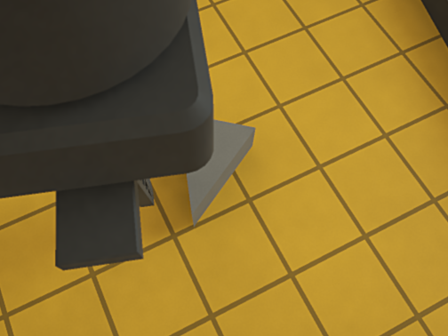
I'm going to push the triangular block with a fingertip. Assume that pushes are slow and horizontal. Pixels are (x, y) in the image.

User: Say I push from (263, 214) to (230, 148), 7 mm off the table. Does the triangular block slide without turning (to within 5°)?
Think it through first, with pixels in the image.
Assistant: In the image, it goes mostly up.
The center of mass is at (209, 158).
The push's line passes right of the center of mass.
Pushing up, right of the center of mass, turns it counterclockwise.
Answer: No.
